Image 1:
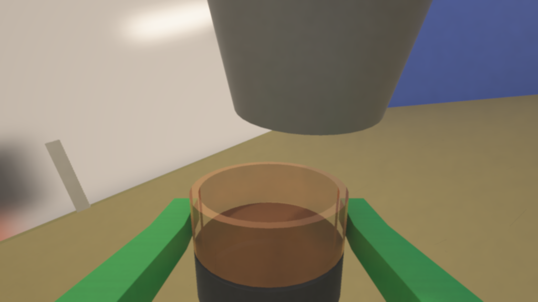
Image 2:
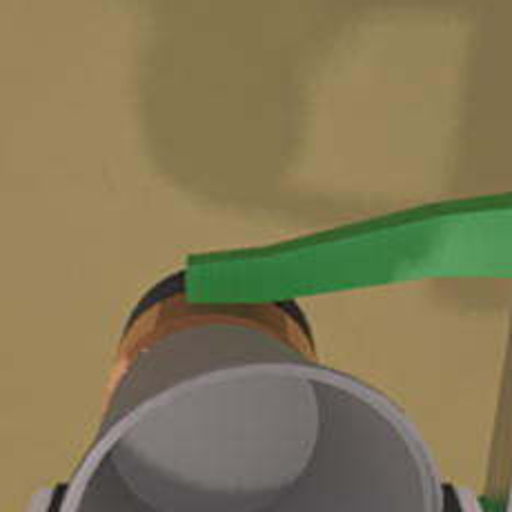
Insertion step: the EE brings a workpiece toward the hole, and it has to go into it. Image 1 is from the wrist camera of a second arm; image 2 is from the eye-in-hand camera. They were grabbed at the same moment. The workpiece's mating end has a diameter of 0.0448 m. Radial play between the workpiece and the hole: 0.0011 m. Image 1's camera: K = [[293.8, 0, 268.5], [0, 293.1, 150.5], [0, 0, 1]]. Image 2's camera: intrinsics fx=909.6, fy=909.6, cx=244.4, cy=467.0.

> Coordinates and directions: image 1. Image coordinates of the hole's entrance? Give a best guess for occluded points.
[268, 186]

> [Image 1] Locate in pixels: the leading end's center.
[307, 105]

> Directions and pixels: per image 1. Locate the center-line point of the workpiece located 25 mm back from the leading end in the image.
[313, 17]

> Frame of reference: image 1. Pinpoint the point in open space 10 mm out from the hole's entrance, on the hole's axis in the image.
[268, 158]

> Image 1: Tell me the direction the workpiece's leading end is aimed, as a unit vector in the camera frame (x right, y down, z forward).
[-0.01, 0.89, 0.46]

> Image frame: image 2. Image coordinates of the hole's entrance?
[214, 420]

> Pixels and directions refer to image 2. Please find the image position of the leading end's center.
[215, 429]

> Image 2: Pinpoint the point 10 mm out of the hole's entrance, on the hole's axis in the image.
[212, 440]

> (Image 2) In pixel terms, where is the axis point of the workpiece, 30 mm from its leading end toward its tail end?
[241, 504]

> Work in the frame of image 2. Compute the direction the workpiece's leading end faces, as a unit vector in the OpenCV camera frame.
[-0.18, -0.48, 0.86]

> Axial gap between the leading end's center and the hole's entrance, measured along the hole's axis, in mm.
28 mm

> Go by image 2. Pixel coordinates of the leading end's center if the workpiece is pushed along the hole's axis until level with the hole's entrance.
[218, 374]

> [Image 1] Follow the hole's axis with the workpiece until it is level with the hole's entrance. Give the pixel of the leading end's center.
[304, 187]

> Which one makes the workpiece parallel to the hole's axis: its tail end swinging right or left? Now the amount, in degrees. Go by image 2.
Left, 10.4°

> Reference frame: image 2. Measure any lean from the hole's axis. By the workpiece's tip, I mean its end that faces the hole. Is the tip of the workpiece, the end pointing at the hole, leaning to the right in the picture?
No

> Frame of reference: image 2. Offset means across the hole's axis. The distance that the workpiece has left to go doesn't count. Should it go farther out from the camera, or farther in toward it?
Farther out from the camera, 12 mm.

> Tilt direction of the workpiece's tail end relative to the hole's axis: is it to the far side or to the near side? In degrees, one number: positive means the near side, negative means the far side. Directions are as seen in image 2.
+1.2

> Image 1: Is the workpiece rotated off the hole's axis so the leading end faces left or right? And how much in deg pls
Left, 1.2°

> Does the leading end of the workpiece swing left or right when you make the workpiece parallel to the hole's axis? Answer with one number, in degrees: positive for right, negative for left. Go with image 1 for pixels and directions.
+1.2
